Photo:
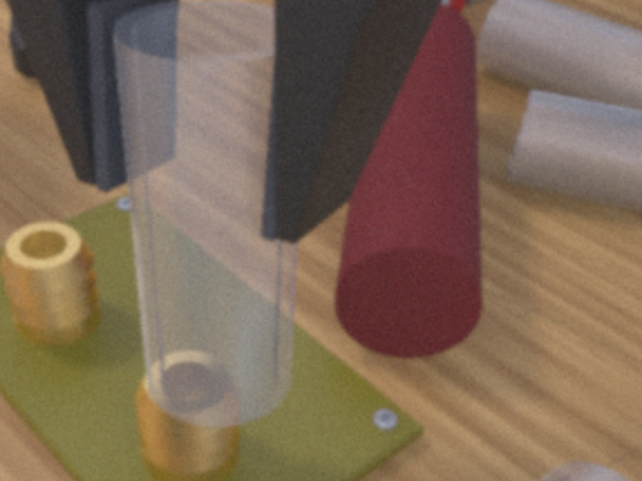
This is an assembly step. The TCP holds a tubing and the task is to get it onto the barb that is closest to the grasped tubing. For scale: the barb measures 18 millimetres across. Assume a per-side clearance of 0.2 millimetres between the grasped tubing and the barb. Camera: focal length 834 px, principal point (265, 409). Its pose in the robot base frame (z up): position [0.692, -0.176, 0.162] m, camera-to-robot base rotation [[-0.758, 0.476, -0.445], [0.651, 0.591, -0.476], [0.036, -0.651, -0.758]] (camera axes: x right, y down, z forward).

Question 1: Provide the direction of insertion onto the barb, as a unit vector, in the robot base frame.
[0.00, 0.00, -1.00]
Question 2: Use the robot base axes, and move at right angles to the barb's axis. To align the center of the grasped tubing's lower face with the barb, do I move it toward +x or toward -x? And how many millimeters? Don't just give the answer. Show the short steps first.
Move to the right ≈ -5.2 mm, along [-0.80, 0.60, 0.00]
Move further from the camera ≈ 3.8 mm, along [-0.60, -0.80, 0.00]
x: -5.2 × -0.8 + 3.8 × -0.6 = 1.9 mm
=> +x, 1.9 mm
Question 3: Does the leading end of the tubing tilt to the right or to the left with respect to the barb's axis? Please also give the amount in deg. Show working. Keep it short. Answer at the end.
Leading end at (219, 379)
50 mm back along its center line: (212, 57)
If it were straight, that would be at (216, 82)
The difference has a component of 2.9 px to the left
At about 8.55 px/mm, that's 2.9 / 8.55 = 0.3 mm
Its top leans asin(0.3 / 50) = 0° that way
=> 0 degrees
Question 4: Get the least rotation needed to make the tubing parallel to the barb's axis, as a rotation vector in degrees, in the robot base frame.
[-6, 4, 0]
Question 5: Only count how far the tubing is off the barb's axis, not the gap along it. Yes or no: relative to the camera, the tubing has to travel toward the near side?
No
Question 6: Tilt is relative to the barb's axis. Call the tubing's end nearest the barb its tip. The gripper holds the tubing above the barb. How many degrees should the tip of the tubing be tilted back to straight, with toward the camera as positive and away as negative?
-8°
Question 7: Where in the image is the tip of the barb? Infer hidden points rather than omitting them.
(187, 380)
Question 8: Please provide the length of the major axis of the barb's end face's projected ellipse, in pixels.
85 px
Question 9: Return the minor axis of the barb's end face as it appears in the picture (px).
62 px
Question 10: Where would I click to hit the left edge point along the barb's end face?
(144, 381)
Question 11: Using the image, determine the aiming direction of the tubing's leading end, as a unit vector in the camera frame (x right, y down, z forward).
[-0.02, 0.75, 0.66]
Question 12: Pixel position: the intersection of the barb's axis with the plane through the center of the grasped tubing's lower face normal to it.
(186, 363)
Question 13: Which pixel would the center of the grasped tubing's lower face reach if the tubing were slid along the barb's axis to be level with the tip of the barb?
(219, 396)
